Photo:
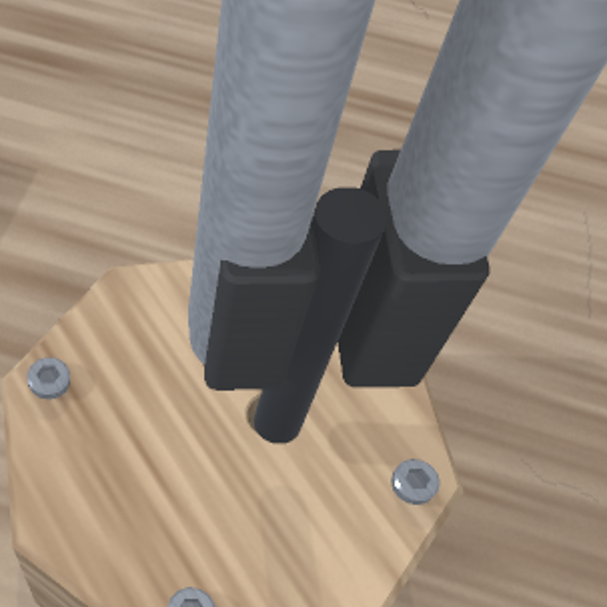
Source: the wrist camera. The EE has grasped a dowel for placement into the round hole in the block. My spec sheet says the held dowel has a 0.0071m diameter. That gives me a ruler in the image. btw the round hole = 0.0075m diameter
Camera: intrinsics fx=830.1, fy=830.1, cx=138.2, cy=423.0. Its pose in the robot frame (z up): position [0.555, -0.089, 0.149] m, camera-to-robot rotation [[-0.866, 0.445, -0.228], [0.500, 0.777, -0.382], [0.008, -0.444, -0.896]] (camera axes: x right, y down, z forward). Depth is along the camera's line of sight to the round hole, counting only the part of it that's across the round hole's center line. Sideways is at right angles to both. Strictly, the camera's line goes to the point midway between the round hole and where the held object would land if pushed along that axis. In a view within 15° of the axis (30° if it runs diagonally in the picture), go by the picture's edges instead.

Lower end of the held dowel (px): (277, 422)
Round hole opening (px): (271, 415)
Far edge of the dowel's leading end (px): (284, 402)
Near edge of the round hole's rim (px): (264, 435)
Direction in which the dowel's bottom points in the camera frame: [-0.01, 0.44, 0.90]
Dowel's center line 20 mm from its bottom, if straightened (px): (302, 352)
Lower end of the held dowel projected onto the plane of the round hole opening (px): (272, 438)
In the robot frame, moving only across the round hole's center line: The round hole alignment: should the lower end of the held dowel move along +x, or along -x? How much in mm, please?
-x, 2.2 mm
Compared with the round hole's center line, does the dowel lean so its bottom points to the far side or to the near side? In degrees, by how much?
0.0°
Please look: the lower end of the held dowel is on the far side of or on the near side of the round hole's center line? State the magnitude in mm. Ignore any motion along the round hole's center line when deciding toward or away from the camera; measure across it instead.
Near side, 3.8 mm
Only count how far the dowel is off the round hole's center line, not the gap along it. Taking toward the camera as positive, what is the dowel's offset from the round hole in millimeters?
3.8 mm
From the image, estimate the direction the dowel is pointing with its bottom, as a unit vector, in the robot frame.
[0.00, 0.00, -1.00]
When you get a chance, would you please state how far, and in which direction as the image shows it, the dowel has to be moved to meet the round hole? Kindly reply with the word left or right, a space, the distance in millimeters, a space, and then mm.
left 1.2 mm
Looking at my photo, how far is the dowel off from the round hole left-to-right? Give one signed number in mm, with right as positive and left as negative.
+1.2 mm
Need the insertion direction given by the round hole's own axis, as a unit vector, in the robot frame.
[0.00, 0.00, -1.00]
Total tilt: 0.0°
